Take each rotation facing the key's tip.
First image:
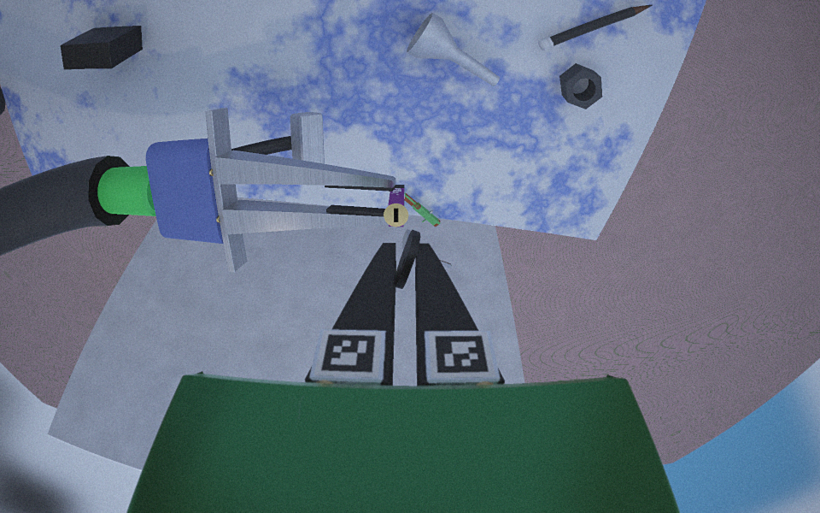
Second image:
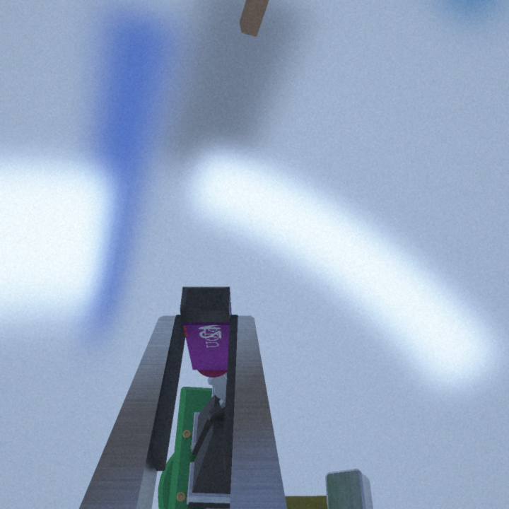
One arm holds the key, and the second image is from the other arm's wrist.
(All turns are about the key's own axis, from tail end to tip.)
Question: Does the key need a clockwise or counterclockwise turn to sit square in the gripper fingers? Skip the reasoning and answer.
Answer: Clockwise
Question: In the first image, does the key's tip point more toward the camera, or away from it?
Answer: Away
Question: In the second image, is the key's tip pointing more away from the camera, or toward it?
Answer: Toward
